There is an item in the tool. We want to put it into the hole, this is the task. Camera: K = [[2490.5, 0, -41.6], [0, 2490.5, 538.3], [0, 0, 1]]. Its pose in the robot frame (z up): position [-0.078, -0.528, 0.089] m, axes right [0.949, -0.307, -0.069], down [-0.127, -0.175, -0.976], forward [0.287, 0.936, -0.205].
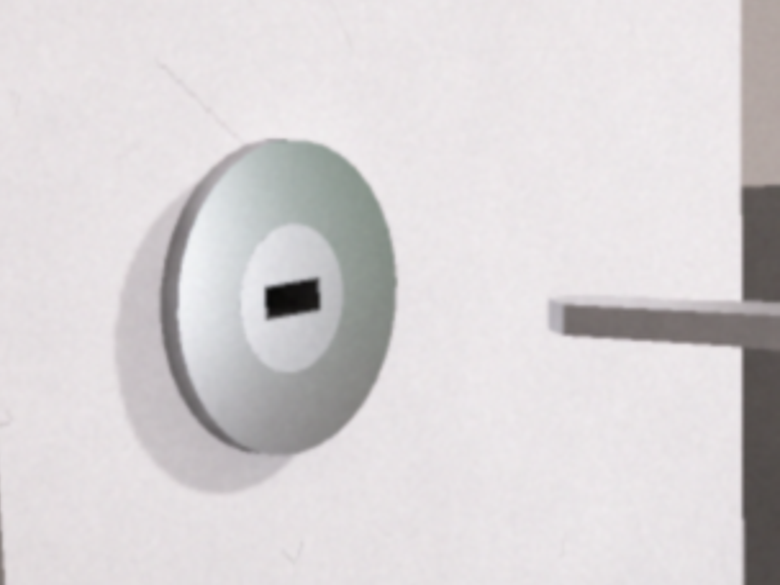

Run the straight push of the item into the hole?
Yes. It's lined up and straight, so push it straight in.

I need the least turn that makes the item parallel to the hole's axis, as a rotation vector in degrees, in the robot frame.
[0, 0, 0]

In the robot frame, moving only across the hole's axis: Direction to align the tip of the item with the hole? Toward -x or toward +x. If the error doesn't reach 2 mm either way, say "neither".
neither

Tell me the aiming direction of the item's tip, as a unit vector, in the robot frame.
[-0.36, 0.93, 0.00]
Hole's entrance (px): (292, 298)
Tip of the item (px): (555, 312)
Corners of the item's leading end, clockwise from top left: (547, 298), (563, 295), (563, 326), (548, 330)
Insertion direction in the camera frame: [-0.63, -0.12, 0.77]
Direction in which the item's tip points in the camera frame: [-0.63, -0.12, 0.77]
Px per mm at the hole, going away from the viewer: 8.4
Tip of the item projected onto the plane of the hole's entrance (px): (291, 297)
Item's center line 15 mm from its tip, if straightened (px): (731, 323)
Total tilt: 0 degrees
